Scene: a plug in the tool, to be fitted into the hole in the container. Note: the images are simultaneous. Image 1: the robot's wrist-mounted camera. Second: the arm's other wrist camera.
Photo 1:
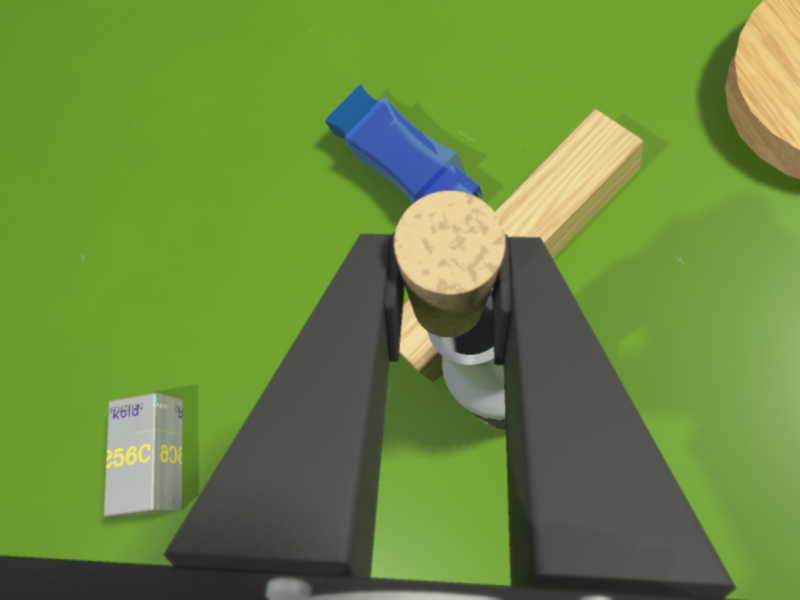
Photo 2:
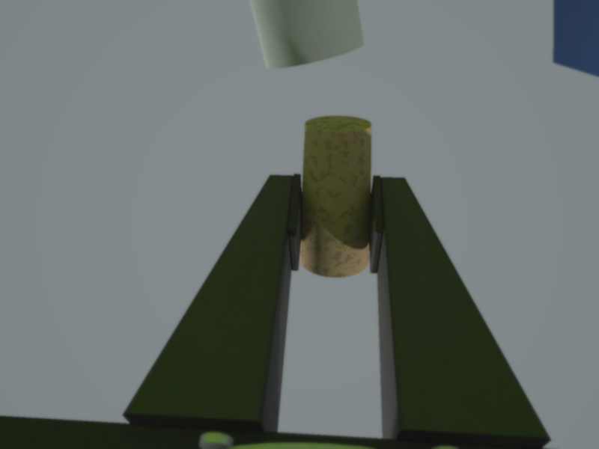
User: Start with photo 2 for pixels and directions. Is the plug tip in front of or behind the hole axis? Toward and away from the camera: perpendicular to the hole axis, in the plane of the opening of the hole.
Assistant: in front
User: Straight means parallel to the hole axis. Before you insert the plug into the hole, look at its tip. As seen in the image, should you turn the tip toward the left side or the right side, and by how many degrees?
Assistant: The left side, 12.3 degrees
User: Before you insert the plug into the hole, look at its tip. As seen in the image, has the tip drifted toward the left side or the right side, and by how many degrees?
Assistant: The right side, 12.3 degrees
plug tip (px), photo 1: (447, 303)
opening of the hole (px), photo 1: (470, 319)
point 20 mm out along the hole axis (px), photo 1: (455, 296)
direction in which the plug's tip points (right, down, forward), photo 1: [0.06, 0.28, 0.96]
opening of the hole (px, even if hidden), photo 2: (314, 55)
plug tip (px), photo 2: (338, 123)
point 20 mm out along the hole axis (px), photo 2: (330, 135)
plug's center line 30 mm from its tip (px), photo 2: (335, 229)
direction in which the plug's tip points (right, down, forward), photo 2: [-0.01, -0.90, -0.44]
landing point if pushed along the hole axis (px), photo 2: (324, 53)
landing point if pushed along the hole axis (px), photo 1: (461, 322)
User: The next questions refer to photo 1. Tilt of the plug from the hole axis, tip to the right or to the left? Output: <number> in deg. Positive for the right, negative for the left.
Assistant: -12.2
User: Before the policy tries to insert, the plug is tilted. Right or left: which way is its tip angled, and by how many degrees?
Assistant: Left, 12.2 degrees
